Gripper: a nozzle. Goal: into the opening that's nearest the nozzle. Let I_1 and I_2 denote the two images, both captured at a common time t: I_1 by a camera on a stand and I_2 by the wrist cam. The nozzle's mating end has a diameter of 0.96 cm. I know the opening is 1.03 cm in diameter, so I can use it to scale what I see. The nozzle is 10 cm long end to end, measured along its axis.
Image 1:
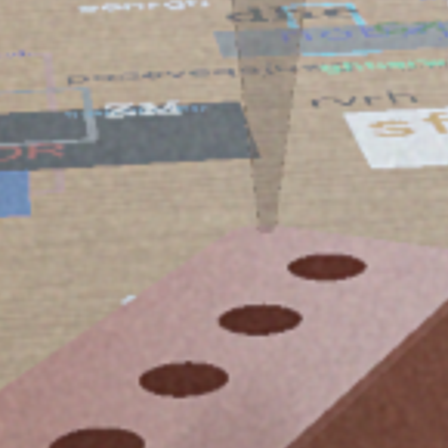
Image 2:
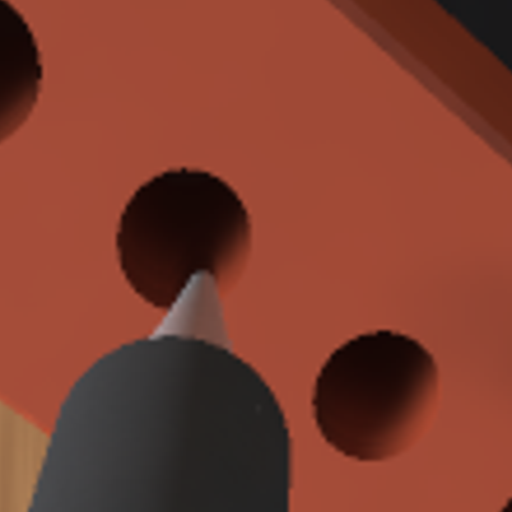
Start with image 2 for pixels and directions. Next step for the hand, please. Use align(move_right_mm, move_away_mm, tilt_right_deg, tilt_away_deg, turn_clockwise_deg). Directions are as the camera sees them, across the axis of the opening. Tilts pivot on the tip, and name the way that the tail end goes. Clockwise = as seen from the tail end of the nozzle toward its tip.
align(-1.4, 0.8, 3, 2, 0)
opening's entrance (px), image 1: (260,319)
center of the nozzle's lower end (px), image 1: (266,230)
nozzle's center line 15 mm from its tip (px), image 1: (267,107)
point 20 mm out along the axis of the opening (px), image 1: (257,160)
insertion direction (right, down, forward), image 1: [0.00, 0.97, 0.24]
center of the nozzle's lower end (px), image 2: (202,286)
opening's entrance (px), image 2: (184,242)
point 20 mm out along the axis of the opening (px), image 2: (181,341)
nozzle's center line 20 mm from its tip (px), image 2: (184,386)
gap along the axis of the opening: 12 mm
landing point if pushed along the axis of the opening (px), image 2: (202,231)
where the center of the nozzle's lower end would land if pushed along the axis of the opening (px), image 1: (268,323)
